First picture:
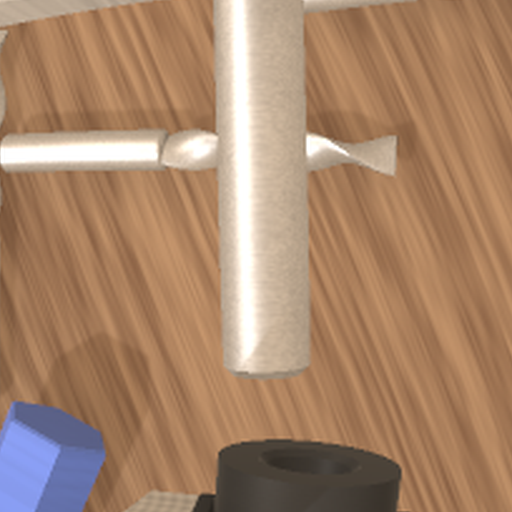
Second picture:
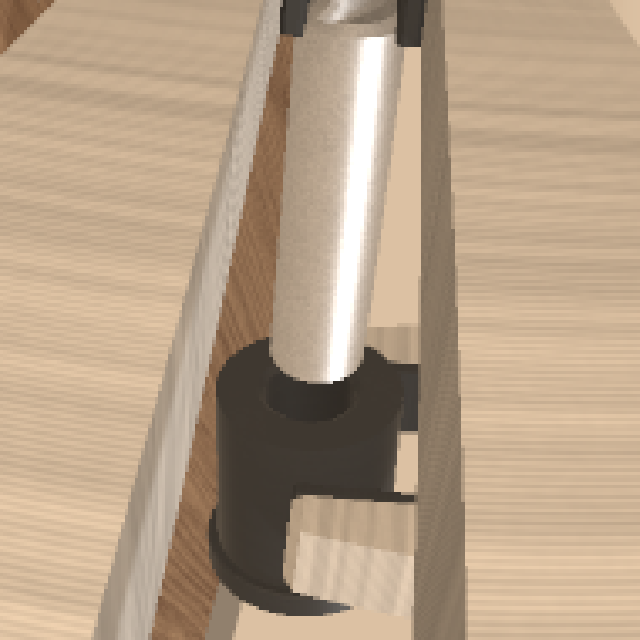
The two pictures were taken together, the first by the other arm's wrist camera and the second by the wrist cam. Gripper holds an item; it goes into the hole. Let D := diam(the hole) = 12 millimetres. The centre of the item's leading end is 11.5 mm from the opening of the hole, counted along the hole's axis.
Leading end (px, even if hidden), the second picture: [316, 356]
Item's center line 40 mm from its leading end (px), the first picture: [259, 67]
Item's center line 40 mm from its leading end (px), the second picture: [344, 94]
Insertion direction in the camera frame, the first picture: [-0.08, 0.98, 0.21]
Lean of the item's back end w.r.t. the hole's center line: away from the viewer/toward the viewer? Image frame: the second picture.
Toward
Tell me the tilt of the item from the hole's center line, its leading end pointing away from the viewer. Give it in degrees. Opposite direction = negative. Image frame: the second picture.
6
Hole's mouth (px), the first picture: [310, 460]
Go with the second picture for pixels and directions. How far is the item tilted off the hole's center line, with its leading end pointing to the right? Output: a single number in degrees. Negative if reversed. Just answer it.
-3
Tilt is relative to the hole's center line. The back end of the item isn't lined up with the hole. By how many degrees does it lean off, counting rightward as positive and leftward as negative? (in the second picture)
+3°
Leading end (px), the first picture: [267, 372]
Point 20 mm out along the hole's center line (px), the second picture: [314, 271]
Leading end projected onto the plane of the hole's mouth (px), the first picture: [260, 457]
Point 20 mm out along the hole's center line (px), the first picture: [323, 313]
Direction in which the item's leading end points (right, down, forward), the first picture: [0.02, 0.97, 0.25]
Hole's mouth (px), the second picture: [309, 387]
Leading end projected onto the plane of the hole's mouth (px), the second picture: [313, 421]
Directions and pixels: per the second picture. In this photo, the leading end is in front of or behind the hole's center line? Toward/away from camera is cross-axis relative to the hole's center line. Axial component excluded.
In front
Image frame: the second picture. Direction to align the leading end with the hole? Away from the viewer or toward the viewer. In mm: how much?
Away, 6.8 mm
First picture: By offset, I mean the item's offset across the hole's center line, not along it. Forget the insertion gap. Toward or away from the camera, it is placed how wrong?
Too much toward the camera
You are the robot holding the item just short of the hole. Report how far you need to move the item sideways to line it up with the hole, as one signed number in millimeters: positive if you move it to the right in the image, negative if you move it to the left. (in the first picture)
+6.7 mm
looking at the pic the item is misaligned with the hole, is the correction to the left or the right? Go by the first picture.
to the right
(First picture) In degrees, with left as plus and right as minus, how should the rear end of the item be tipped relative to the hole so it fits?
-6°
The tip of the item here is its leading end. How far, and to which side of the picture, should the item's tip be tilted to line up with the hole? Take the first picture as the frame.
6° to the left
